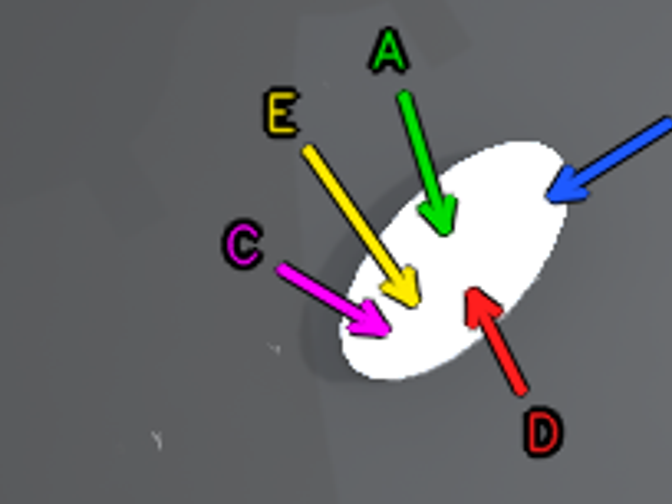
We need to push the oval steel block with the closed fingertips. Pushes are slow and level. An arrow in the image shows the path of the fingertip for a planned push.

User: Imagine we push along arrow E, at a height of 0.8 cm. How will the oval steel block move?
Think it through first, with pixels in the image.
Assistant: The push goes from [308, 150] to [412, 300].
In the image, it goes mostly down.
The center of mass is at [456, 262].
The push's line passes left of the center of mass.
Pushing down, left of the center of mass, turns it counterclockwise.
Answer: It slides, and turns counterclockwise by about 35° (seen from above).
